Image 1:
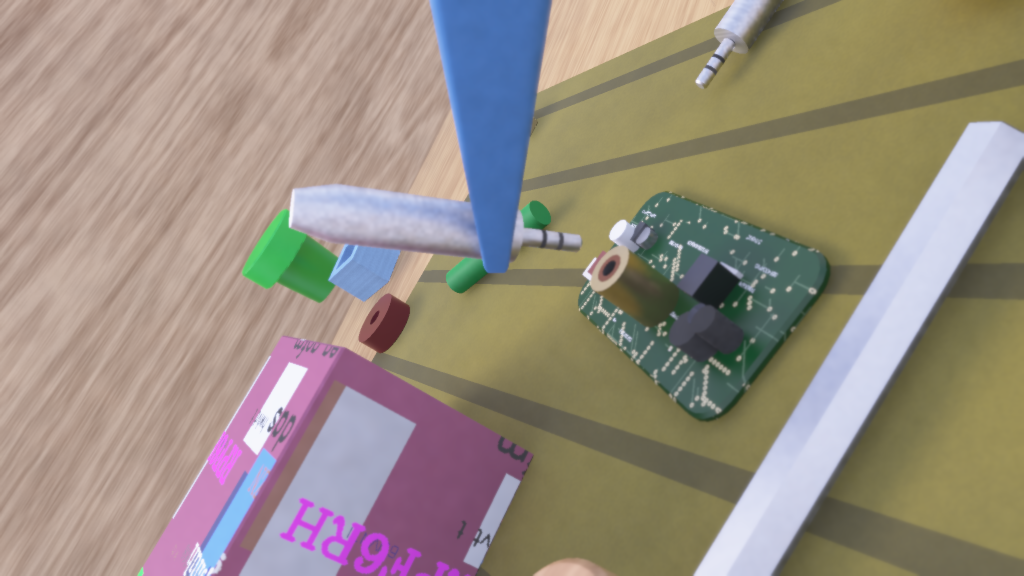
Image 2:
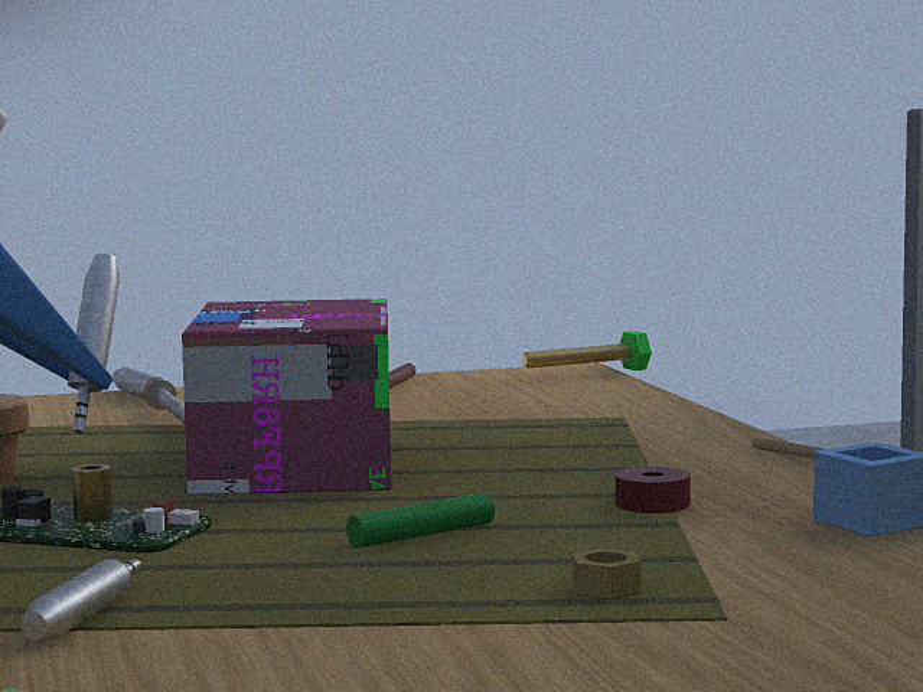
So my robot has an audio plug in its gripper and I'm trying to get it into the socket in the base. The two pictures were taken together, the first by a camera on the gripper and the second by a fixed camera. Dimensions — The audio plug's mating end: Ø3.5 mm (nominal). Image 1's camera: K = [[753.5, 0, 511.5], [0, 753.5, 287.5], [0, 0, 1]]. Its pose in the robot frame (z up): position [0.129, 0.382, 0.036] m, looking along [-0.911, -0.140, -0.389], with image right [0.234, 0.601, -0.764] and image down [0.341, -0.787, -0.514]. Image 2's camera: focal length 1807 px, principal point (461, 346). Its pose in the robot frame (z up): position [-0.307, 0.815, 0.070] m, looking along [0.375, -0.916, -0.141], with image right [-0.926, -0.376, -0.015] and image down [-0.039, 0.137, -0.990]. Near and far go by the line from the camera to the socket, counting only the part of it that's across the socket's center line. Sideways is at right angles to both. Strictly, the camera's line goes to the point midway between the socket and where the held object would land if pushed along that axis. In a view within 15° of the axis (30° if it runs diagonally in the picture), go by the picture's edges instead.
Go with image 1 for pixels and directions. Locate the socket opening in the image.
(609, 268)
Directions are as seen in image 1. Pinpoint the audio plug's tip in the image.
(579, 243)
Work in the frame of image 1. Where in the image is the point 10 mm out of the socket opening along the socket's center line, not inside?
(573, 242)
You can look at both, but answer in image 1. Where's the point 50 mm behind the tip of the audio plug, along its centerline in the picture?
(320, 211)
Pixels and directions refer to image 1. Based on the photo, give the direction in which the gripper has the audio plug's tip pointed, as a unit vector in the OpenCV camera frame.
[0.93, 0.09, 0.35]
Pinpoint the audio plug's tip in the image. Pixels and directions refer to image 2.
(78, 432)
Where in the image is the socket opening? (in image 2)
(91, 467)
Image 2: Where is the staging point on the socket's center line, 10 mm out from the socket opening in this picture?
(89, 434)
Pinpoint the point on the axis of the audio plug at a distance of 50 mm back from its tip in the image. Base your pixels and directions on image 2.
(103, 272)
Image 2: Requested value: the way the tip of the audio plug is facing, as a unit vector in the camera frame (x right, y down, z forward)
[-0.09, 0.95, -0.30]
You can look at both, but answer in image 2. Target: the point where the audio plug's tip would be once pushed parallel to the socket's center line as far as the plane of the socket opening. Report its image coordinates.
(79, 467)
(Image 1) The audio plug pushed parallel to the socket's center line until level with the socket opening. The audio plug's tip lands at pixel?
(617, 271)
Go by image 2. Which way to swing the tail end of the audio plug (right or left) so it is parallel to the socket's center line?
Left
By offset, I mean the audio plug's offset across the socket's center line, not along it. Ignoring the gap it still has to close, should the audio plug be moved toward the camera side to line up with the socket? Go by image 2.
Yes
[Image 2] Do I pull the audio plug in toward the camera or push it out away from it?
Pull it in toward the camera, 1.5 mm.
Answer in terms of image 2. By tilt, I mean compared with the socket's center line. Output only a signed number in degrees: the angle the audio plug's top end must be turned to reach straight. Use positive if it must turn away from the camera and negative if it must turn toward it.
-24
